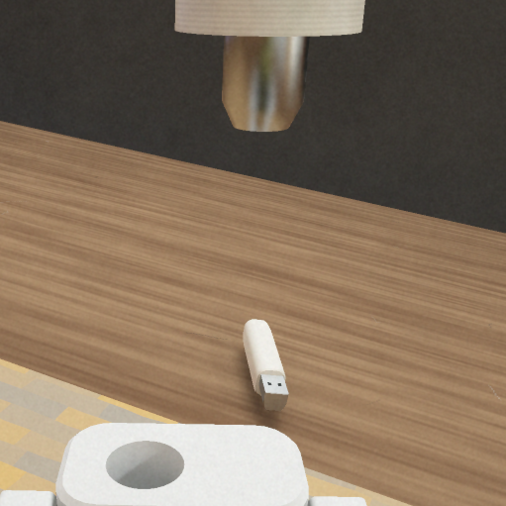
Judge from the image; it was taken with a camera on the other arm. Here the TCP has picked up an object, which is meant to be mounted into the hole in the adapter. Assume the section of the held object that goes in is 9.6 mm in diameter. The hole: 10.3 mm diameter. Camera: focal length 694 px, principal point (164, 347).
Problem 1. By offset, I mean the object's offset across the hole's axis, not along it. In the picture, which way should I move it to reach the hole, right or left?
left
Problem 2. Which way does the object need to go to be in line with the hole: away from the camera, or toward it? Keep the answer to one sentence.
It needs to go toward the camera.
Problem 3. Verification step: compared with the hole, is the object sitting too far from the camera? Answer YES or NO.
YES
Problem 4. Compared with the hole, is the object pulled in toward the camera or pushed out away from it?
Pushed out
